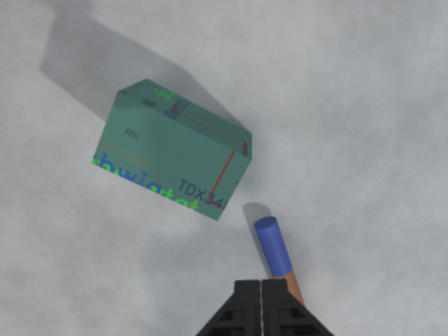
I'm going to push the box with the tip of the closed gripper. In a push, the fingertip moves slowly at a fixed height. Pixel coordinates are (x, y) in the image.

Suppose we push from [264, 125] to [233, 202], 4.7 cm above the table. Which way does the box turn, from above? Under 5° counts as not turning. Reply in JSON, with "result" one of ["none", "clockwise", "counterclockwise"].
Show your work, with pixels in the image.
In the image, it goes mostly down.
The center of mass is at [180, 146]. Projected to the push's height, it's at [173, 157].
The push's line passes right of the center of mass.
Pushing down, right of the center of mass, turns it clockwise.
Answer: {"result": "clockwise"}
